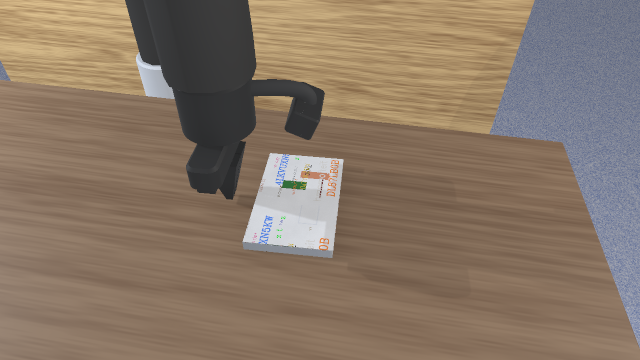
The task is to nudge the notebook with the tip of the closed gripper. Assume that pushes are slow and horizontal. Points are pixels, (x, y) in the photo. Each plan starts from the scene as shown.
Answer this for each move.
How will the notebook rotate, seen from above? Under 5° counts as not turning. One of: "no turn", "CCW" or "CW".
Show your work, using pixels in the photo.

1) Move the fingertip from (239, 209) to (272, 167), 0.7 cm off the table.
Center of mass: (298, 200)
Looking along the push, its line passes 4.7 cm left of the center of mass.
Pushing on the left turns it clockwise.
Answer: CW

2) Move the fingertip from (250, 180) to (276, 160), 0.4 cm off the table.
Center of mass: (298, 200)
Looking along the push, its line passes 6.0 cm left of the center of mass.
Pushing on the left turns it clockwise.
Answer: CW

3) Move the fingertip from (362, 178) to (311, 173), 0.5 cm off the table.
Center of mass: (298, 200)
Looking along the push, its line passes 4.3 cm right of the center of mass.
Pushing on the right turns it counterclockwise.
Answer: CCW

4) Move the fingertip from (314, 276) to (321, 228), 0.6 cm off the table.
Center of mass: (298, 200)
Looking along the push, its line passes 2.9 cm right of the center of mass.
Pushing on the right turns it counterclockwise.
Answer: CCW

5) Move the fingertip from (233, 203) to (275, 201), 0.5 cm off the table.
Center of mass: (298, 200)
The line of the push goes through the center of mass.
That leaves almost no lever to turn it.
Answer: no turn

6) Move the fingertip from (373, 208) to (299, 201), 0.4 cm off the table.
Center of mass: (298, 200)
The line of the push goes through the center of mass.
That leaves almost no lever to turn it.
Answer: no turn
